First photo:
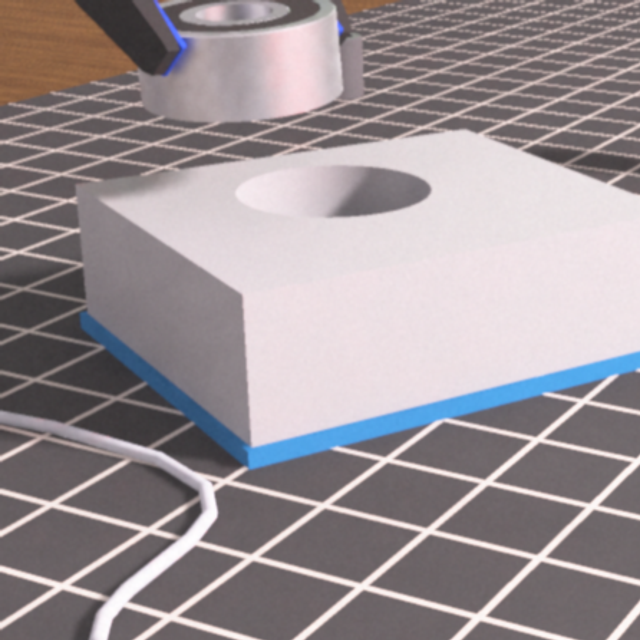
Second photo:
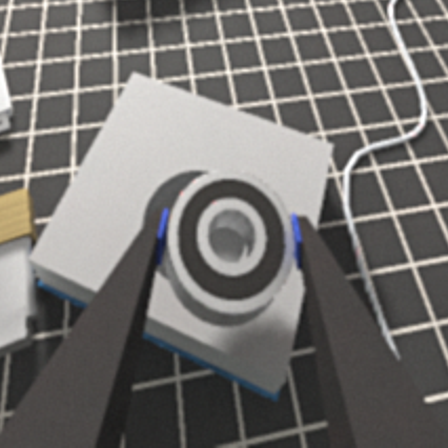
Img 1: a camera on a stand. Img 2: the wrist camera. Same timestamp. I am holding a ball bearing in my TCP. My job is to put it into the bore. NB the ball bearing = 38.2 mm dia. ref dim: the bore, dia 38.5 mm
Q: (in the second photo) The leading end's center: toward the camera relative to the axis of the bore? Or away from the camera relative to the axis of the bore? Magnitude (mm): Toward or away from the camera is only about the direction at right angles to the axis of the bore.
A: toward, 13 mm
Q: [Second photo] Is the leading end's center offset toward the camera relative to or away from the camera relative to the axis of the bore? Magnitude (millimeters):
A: toward, 13 mm
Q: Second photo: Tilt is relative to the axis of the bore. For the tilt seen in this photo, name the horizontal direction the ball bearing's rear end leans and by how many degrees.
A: Right, 4.1°
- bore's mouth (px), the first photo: [334, 190]
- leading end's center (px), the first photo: [243, 94]
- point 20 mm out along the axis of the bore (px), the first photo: [331, 90]
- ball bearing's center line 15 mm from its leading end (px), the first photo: [235, 17]
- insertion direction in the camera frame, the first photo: [-0.02, 0.93, 0.36]
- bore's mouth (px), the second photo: [195, 224]
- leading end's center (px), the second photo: [225, 252]
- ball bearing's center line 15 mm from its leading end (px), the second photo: [231, 236]
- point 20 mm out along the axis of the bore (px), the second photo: [196, 203]
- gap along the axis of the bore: 19 mm
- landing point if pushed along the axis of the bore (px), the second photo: [222, 270]
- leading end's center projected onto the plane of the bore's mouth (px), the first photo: [249, 188]
